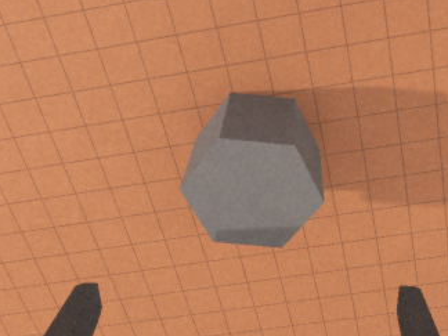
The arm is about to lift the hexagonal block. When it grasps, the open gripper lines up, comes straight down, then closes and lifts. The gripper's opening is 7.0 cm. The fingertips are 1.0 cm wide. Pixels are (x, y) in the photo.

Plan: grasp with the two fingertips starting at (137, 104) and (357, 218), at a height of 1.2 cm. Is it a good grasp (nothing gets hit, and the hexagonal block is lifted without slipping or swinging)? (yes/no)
yes
